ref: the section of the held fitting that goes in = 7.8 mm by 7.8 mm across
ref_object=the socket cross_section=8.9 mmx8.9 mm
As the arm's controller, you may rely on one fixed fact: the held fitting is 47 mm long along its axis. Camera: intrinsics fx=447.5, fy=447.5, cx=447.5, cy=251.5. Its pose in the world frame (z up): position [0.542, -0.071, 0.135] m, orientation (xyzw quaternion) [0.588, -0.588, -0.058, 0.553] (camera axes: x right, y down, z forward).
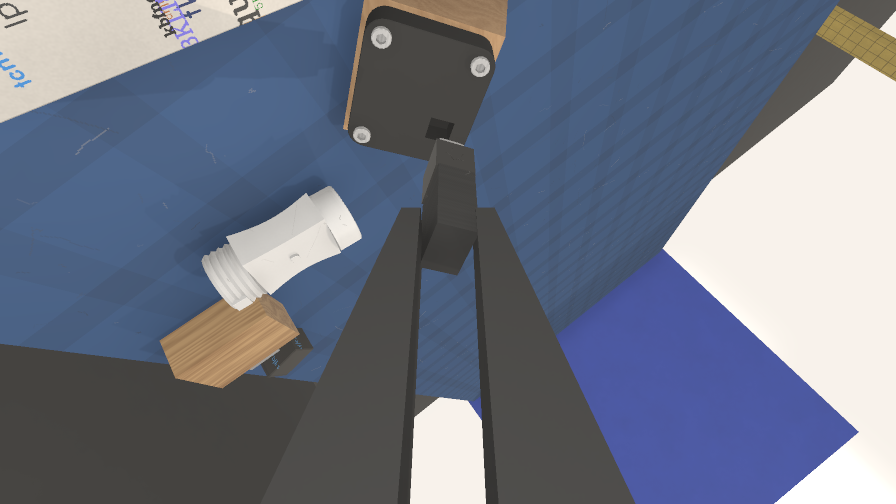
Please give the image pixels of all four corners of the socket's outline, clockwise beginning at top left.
[431, 117], [454, 123], [447, 143], [424, 137]
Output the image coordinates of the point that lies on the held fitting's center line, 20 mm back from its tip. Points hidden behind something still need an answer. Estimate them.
[447, 184]
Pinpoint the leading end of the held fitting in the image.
[447, 147]
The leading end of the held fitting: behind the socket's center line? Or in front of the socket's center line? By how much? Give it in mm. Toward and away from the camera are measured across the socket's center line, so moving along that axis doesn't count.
10 mm in front
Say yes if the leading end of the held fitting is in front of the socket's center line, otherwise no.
yes
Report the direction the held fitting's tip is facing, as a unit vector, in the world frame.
[-0.06, -0.63, -0.78]
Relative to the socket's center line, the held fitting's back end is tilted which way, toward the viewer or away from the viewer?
toward
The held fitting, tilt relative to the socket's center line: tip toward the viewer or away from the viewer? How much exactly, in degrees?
4.4 degrees away
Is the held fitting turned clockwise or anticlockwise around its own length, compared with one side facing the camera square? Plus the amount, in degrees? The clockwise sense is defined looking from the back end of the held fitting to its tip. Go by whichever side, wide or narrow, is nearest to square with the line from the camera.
18.2 degrees clockwise
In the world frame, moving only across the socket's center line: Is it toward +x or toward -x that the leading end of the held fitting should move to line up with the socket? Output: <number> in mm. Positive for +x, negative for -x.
-10
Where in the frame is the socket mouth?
[439, 130]
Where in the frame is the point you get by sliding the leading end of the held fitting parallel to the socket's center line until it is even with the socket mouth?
[446, 106]
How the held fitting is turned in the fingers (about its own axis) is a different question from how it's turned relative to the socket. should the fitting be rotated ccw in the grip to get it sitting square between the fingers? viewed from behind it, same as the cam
yes
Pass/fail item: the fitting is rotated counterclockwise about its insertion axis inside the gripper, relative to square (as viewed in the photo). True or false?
False
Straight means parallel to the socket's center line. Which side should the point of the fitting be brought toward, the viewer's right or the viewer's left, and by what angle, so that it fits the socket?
The viewer's left, 1.6°
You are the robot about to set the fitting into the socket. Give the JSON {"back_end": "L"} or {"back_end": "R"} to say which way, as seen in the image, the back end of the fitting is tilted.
{"back_end": "L"}
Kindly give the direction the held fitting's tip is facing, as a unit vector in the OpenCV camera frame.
[0.00, -0.71, 0.71]
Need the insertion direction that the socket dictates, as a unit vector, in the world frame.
[0.00, -0.59, -0.81]
